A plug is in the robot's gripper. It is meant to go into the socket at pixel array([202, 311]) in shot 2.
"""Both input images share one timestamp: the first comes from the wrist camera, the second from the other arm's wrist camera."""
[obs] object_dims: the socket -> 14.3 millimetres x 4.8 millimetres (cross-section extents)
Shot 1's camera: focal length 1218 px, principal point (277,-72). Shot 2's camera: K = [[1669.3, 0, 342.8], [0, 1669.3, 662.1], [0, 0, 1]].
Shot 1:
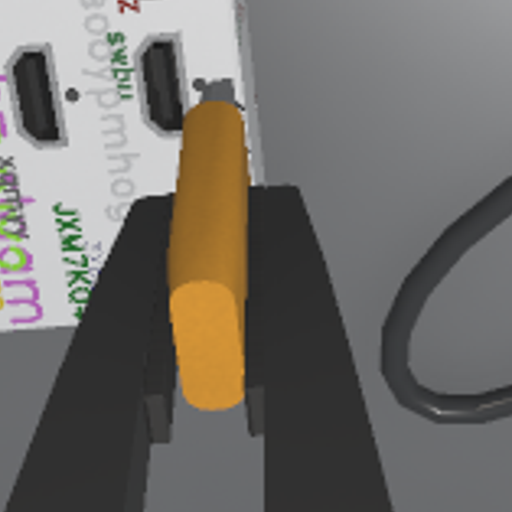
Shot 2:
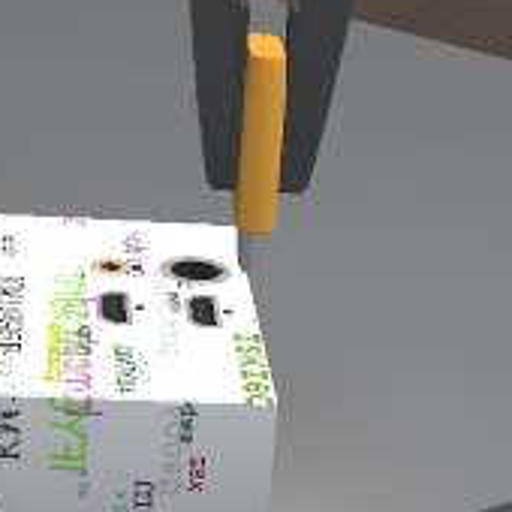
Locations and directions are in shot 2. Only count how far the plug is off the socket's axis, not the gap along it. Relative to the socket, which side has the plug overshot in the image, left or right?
Right
